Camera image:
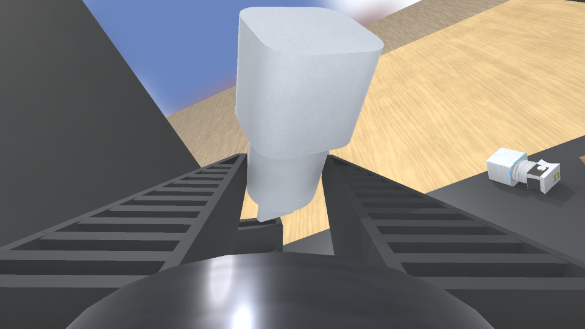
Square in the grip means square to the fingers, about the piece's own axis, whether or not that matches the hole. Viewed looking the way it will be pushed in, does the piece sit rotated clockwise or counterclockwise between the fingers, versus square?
counterclockwise

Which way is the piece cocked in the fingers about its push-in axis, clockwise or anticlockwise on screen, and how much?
anticlockwise, 25°

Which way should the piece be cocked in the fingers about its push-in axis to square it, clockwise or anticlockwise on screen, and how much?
clockwise, 25°

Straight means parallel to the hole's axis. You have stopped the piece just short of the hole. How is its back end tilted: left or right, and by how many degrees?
Right, 6°

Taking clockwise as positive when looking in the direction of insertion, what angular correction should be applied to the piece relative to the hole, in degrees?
15°

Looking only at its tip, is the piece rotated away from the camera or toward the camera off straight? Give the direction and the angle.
Away from the camera, 21°

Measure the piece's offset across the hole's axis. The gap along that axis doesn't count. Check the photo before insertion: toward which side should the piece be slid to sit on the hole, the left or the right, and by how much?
The left, 9 mm
